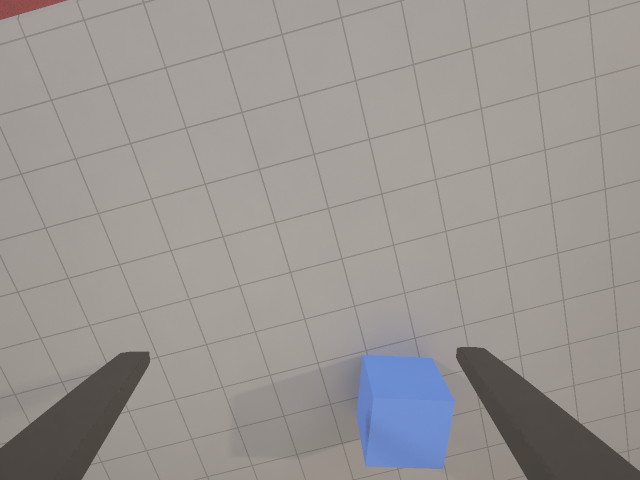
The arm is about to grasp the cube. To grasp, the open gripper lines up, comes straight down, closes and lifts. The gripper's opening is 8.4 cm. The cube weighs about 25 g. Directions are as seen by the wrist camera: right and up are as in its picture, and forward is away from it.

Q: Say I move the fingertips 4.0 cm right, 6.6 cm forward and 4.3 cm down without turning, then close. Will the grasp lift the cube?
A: Yes
